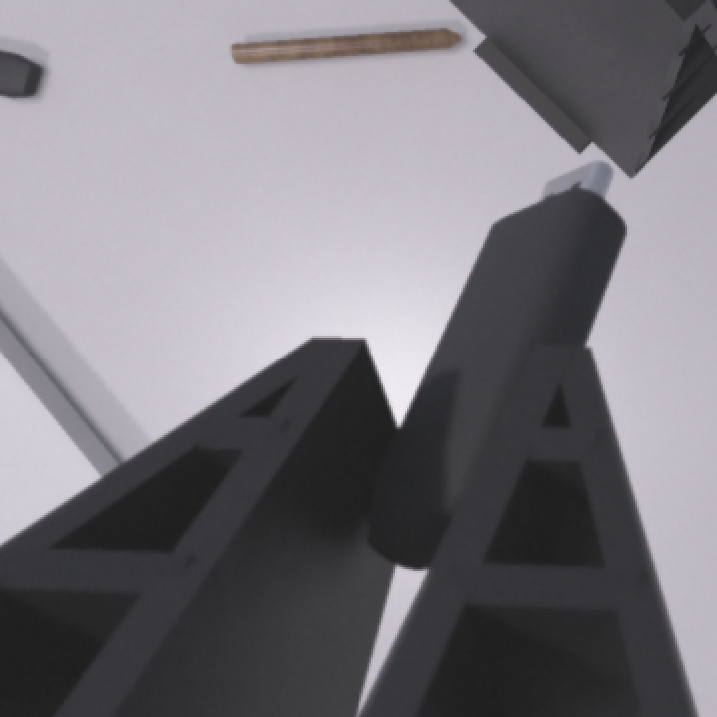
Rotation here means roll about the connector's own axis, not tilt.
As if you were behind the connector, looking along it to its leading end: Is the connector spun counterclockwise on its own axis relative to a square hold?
Yes

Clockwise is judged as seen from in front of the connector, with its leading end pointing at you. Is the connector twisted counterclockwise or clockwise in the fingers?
Clockwise

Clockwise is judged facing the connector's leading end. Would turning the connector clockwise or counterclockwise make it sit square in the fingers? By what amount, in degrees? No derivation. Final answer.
32 degrees counterclockwise
